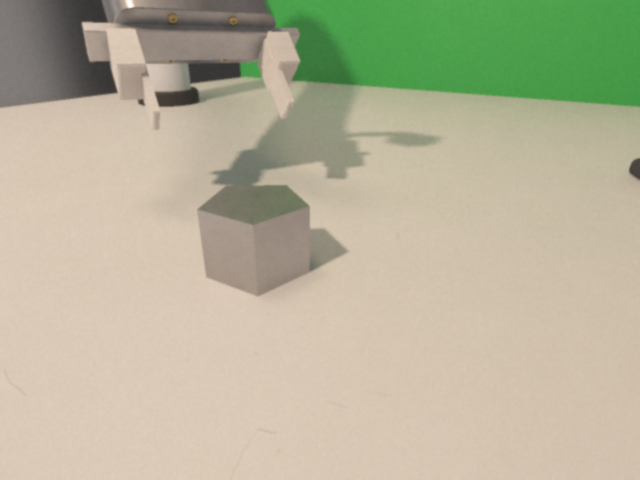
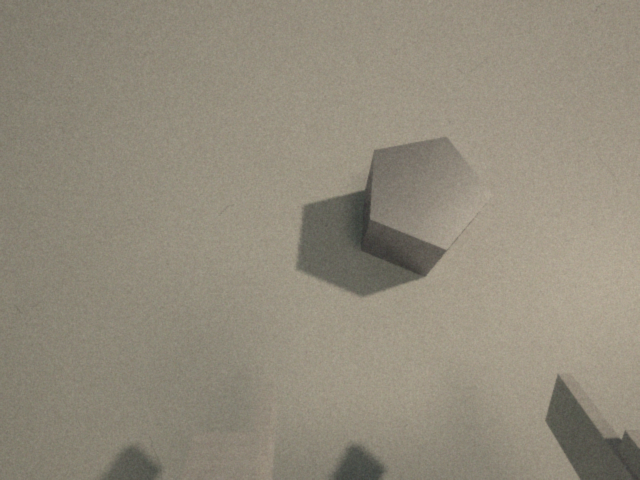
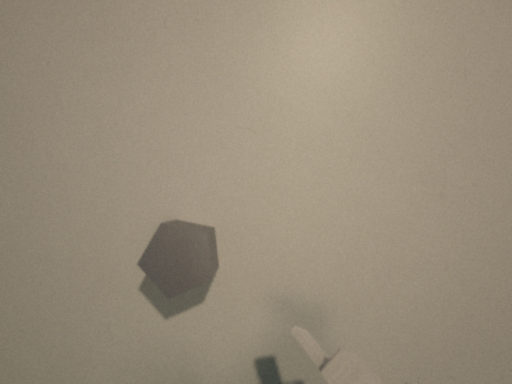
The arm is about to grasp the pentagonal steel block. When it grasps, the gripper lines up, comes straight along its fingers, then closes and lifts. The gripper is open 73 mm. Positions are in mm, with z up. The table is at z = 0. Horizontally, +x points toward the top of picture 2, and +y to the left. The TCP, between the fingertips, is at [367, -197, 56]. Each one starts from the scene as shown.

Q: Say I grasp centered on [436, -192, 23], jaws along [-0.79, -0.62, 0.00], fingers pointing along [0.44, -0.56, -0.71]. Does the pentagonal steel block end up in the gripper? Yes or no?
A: No

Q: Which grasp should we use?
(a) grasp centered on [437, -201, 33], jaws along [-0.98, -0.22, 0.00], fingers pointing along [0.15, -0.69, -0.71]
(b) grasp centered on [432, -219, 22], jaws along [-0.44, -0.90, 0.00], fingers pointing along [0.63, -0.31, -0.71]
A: (b)

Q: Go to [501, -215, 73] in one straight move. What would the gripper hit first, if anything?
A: Nothing

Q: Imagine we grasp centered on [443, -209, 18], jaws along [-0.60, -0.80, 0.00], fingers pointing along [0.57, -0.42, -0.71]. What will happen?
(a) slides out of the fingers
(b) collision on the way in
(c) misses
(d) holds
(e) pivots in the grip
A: d

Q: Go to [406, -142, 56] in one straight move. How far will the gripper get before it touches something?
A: All the way

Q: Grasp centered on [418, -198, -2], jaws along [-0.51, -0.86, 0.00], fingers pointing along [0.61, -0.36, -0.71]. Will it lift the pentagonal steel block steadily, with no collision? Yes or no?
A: No

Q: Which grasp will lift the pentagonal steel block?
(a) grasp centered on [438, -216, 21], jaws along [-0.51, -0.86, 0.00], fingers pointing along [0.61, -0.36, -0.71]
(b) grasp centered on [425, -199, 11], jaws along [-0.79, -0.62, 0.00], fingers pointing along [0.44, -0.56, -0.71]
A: (a)

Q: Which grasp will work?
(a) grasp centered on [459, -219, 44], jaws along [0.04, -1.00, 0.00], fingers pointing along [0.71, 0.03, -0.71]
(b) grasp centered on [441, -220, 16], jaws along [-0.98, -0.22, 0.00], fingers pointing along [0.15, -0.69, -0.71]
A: (b)

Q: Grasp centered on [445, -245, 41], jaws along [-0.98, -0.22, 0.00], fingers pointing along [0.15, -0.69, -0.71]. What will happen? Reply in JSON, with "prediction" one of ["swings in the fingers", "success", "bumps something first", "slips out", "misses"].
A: {"prediction": "misses"}

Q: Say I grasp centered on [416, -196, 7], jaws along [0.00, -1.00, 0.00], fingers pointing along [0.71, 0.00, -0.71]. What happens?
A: A finger catches its edge, and pushes it aside.
